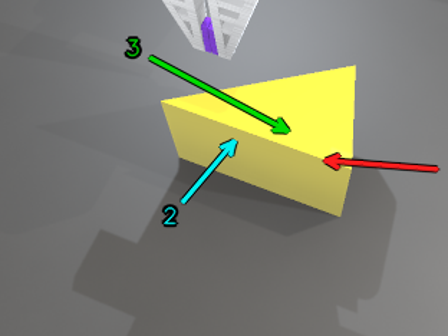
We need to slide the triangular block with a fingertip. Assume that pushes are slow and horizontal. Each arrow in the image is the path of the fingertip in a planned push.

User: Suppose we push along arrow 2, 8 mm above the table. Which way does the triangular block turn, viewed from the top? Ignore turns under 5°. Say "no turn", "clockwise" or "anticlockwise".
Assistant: clockwise
